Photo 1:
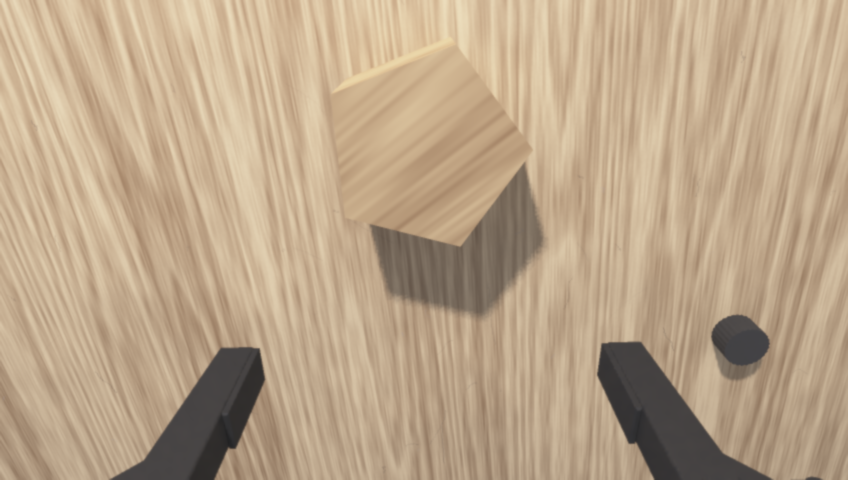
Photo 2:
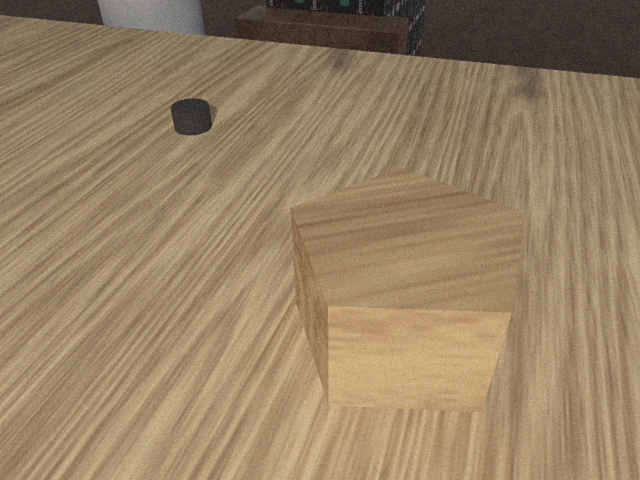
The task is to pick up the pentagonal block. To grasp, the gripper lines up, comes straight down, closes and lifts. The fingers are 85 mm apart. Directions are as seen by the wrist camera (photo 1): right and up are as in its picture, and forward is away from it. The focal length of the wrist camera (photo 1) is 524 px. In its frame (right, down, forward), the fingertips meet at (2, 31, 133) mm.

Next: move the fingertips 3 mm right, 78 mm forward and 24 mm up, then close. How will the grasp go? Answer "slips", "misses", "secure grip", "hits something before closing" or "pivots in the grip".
misses

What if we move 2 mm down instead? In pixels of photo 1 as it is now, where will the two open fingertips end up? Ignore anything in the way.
(263, 370) and (598, 365)

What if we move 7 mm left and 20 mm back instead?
(202, 385) and (598, 380)

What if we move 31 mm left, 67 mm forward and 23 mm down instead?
(237, 381) and (459, 378)

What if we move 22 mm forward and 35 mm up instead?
(285, 227) and (574, 222)

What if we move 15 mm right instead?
(320, 363) and (656, 358)

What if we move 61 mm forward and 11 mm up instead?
(313, 293) and (543, 290)

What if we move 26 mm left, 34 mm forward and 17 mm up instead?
(213, 284) and (480, 280)
